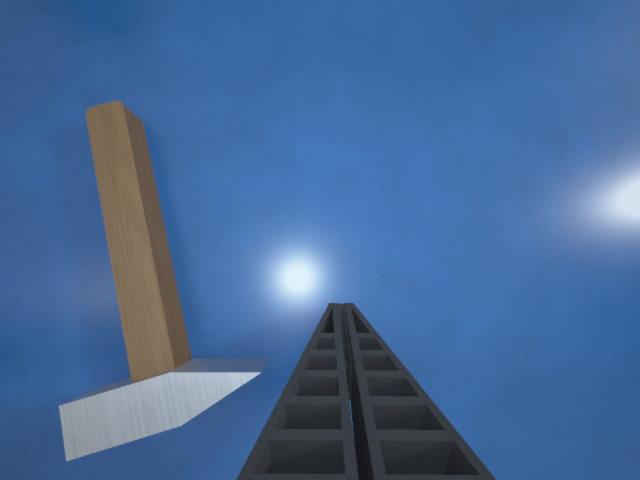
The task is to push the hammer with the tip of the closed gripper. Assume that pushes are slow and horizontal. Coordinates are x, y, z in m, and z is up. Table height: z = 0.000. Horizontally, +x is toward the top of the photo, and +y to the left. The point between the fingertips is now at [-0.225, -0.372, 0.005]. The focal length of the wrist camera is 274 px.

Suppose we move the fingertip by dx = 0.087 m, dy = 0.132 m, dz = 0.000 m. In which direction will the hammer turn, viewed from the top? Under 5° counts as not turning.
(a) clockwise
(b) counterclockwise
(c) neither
b
